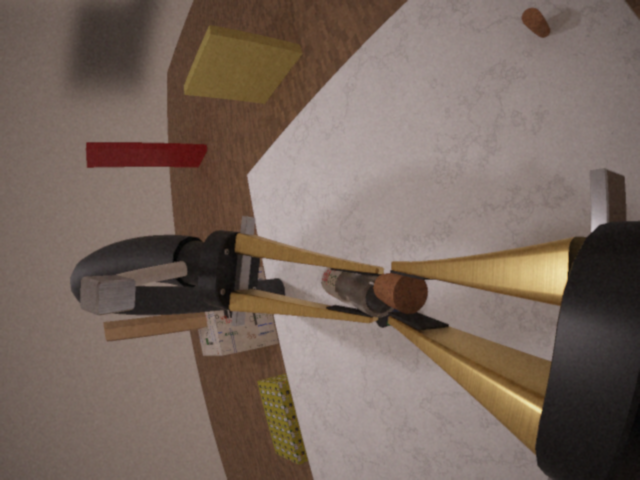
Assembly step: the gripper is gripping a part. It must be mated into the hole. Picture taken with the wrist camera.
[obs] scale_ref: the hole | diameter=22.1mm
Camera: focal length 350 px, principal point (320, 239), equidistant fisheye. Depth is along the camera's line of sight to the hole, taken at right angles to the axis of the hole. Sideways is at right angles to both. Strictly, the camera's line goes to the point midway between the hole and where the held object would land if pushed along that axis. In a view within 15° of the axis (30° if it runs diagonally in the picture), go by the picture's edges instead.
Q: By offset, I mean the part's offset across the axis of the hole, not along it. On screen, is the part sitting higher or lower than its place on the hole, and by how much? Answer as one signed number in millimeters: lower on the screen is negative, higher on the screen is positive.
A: +8.0 mm
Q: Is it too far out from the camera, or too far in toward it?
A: Too far in toward the camera, 6.3 mm.
